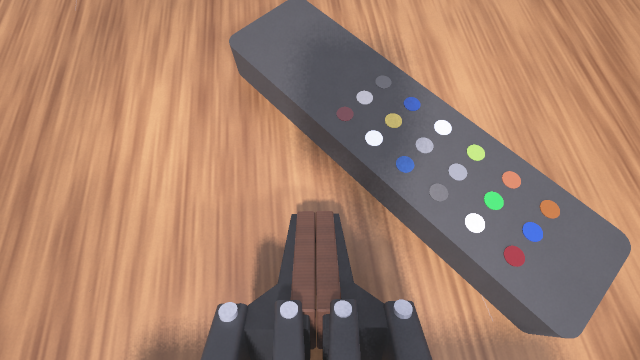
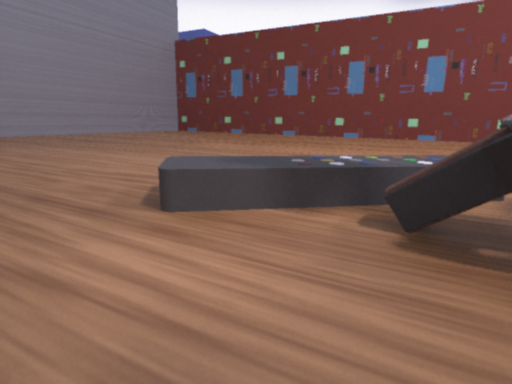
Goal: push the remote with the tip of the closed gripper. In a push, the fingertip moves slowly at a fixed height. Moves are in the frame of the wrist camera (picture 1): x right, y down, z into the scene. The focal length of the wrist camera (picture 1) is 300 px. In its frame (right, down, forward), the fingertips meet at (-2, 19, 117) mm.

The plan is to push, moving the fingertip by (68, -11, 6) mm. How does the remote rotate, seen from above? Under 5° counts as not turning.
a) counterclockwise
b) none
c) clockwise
a
